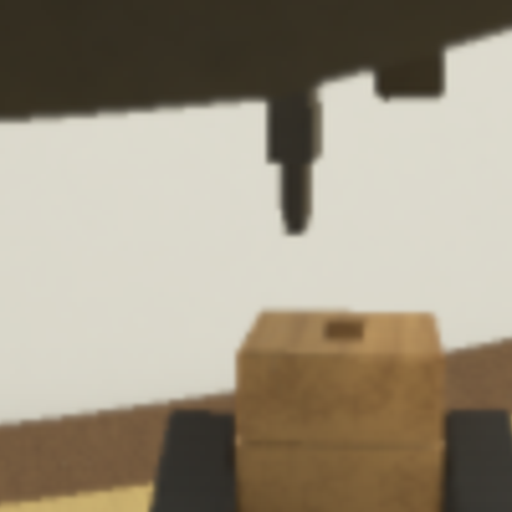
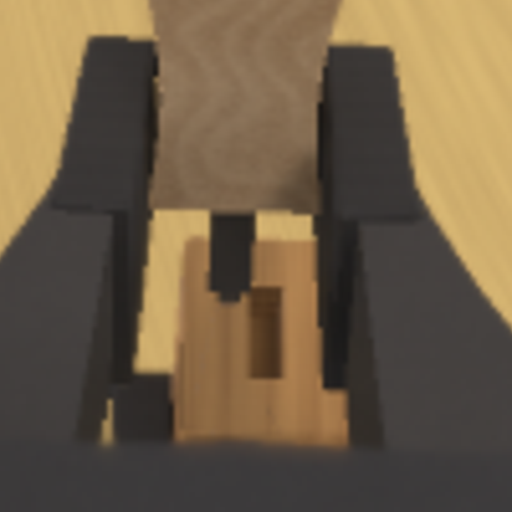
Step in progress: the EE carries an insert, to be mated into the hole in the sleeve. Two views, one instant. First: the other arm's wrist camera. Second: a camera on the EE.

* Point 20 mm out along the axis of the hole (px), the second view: (286, 208)
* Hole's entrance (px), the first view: (343, 330)
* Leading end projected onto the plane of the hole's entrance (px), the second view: (224, 318)
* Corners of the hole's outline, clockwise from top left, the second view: (248, 287), (283, 288), (285, 378), (248, 377)
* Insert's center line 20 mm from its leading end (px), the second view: (236, 135)
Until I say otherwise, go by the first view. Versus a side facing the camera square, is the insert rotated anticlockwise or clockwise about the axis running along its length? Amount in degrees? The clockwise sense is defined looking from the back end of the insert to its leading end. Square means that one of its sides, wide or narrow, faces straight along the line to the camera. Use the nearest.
Clockwise, 5°
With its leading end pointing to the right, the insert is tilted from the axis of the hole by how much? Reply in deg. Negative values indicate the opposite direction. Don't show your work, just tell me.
2
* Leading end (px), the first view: (297, 230)
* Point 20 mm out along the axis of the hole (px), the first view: (346, 75)
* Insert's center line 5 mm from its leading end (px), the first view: (296, 167)
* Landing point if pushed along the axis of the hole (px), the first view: (296, 326)
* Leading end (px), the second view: (229, 273)
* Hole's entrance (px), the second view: (266, 332)
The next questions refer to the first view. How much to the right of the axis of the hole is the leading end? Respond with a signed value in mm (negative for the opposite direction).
-3.6
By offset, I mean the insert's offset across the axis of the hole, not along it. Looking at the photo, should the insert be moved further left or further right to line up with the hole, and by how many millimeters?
Further right, 3.6 mm
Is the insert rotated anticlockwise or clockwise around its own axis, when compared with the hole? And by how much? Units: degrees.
Clockwise, 1°
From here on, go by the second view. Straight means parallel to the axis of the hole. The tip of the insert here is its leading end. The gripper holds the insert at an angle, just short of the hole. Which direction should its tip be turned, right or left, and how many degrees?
Left, 2 degrees
